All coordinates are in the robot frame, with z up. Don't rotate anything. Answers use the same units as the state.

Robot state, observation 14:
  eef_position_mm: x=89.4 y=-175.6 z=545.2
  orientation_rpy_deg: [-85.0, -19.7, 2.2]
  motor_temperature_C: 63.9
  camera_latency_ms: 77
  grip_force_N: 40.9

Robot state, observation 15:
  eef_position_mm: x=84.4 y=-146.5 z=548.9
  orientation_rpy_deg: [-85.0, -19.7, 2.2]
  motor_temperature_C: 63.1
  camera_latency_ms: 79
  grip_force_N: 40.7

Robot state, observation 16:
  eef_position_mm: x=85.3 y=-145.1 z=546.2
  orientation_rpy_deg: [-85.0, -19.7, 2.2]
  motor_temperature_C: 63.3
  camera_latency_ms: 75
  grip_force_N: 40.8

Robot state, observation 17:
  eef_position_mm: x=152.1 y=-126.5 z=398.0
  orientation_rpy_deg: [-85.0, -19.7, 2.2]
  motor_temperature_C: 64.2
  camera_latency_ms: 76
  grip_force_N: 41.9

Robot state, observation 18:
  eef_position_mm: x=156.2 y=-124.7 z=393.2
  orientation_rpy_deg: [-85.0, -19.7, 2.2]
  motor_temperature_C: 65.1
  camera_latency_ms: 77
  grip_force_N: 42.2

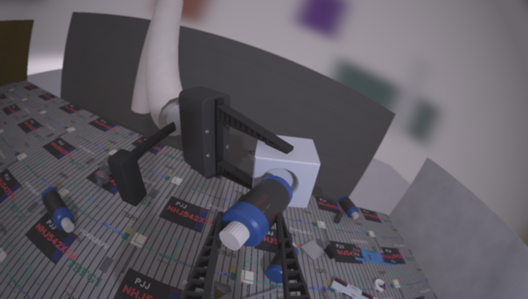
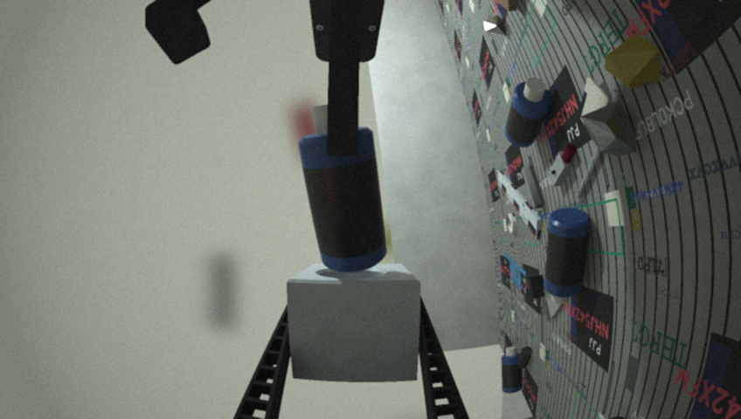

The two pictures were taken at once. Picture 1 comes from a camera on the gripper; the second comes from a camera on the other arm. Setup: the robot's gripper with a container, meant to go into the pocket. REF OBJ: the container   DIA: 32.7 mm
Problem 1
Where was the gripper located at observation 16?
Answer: x=85.3 y=-145.1 z=546.2

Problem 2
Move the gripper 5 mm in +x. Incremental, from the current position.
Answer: x=5.0 y=0.0 z=0.0
